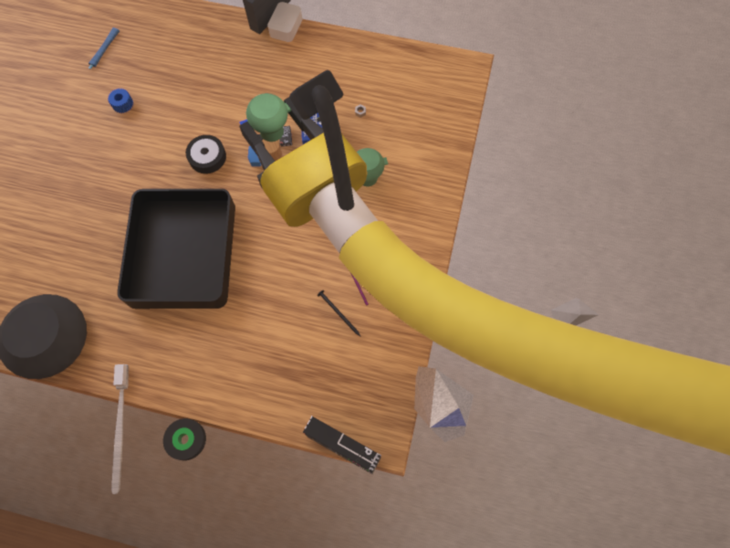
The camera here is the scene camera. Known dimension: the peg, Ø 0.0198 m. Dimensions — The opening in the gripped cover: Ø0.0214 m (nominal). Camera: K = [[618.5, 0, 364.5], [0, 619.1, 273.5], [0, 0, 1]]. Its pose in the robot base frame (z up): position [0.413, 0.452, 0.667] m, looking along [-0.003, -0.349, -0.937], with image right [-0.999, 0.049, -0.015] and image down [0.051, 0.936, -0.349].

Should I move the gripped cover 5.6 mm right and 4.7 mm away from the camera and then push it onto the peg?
No. That move goes the wrong way. Move the gripped cover 5.6 mm left and 4.7 mm away from the camera. Then push it straight on.
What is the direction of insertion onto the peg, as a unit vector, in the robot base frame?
[0.00, 0.00, -1.00]
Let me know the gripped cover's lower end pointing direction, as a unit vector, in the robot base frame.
[0.00, 0.00, -1.00]
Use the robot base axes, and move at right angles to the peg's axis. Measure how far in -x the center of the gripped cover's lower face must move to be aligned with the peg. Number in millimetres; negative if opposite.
-6.6
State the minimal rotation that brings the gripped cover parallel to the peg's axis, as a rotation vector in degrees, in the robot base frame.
[0, 0, 0]
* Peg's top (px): (269, 144)
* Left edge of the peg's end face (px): (260, 147)
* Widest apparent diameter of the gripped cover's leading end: 24 px
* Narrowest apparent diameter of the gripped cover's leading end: 20 px
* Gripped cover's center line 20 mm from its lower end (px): (268, 120)
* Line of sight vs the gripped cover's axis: 34 deg
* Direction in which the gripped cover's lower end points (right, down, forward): [0.02, 0.35, 0.94]
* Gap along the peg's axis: 28.1 mm
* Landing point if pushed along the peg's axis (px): (276, 147)
